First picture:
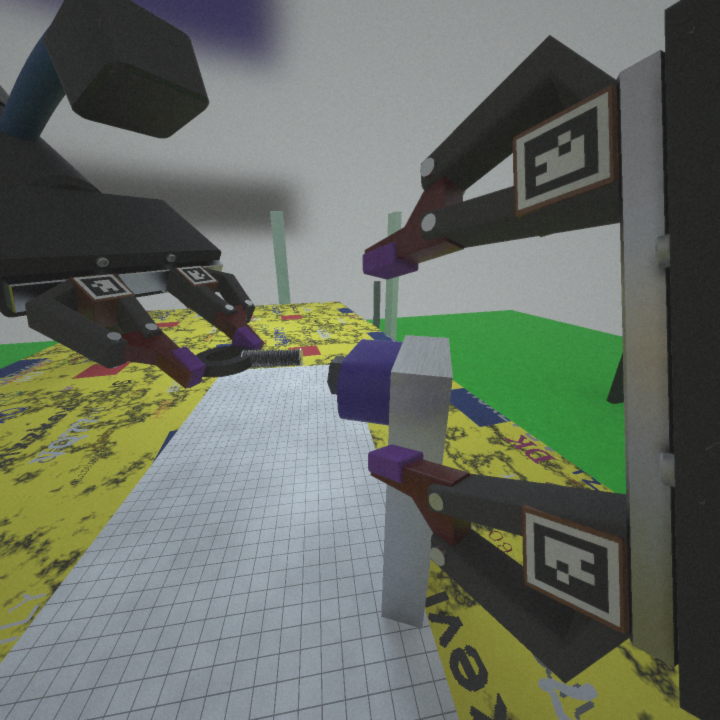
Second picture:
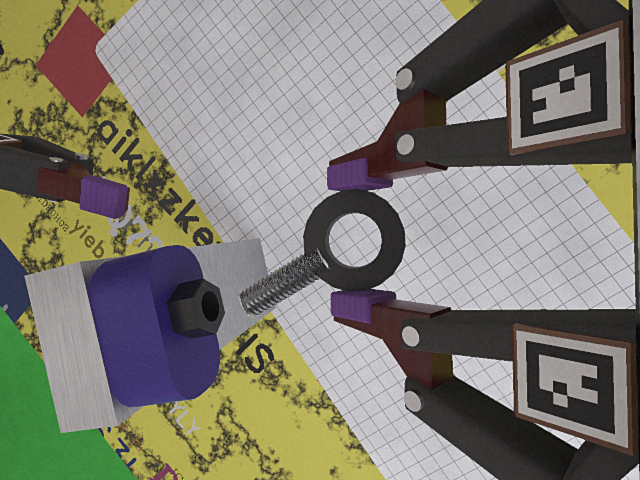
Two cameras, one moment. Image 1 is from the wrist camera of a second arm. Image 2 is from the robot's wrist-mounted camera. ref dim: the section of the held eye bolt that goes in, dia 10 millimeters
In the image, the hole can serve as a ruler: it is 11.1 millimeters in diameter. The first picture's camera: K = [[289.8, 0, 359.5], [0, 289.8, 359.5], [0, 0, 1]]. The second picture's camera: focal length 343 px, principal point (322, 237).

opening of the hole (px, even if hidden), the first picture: (333, 374)
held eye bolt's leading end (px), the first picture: (301, 357)
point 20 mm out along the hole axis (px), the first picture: (298, 371)
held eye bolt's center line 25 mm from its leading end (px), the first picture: (254, 359)
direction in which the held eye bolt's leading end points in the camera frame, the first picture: [1.00, -0.04, 0.06]
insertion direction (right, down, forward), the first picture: [0.97, 0.09, -0.23]
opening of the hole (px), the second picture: (210, 306)
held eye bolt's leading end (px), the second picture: (247, 304)
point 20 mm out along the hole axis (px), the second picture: (261, 295)
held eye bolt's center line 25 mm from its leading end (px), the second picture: (311, 266)
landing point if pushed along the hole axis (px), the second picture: (198, 314)
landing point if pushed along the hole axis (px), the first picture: (333, 360)
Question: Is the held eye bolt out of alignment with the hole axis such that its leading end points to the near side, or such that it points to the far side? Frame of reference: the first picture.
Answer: far side
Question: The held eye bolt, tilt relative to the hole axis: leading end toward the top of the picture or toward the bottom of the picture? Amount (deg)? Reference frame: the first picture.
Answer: 8° up
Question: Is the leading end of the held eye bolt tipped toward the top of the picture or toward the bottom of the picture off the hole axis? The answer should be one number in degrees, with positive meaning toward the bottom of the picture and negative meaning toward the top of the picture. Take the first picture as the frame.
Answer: -8
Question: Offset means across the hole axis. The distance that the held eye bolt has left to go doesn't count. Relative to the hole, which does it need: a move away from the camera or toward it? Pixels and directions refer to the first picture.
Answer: away
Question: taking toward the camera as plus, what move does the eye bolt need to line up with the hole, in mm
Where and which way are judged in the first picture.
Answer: -2.4 mm
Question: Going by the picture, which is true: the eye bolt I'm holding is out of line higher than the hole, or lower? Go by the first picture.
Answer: higher
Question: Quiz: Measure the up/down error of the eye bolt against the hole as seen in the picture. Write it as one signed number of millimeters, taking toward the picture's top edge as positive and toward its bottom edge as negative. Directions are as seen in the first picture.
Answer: +7.6 mm
